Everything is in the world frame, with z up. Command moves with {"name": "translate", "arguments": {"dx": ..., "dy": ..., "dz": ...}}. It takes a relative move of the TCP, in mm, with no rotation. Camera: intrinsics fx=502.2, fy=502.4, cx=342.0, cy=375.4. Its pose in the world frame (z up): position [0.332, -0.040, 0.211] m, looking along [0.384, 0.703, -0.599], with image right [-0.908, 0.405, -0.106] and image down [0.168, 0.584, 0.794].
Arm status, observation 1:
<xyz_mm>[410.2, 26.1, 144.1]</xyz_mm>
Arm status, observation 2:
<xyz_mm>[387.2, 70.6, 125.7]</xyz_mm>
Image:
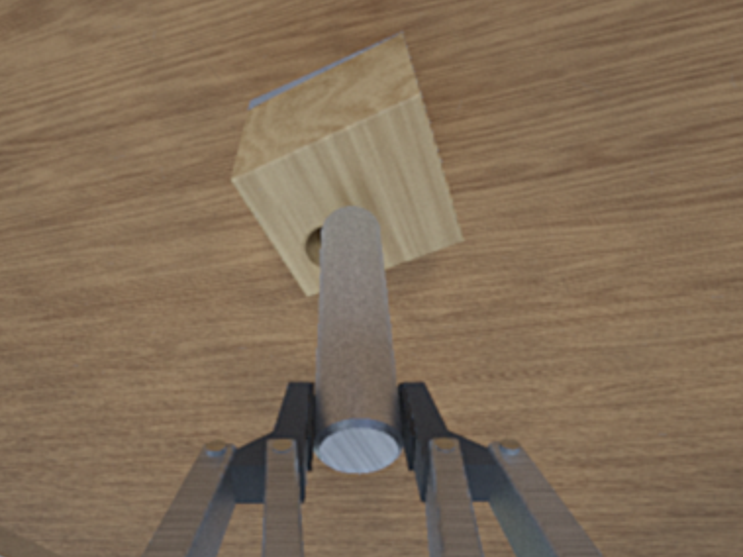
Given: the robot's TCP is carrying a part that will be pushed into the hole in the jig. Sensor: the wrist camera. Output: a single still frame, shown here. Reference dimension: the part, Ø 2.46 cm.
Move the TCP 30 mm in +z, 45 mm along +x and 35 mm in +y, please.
{"name": "translate", "arguments": {"dx": 45.0, "dy": 35.0, "dz": 30.0}}

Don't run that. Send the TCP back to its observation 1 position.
{"name": "translate", "arguments": {"dx": 23.0, "dy": -44.5, "dz": 18.4}}

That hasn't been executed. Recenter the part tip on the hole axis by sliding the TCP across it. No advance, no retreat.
{"name": "translate", "arguments": {"dx": 14.6, "dy": 12.5, "dz": 1.9}}
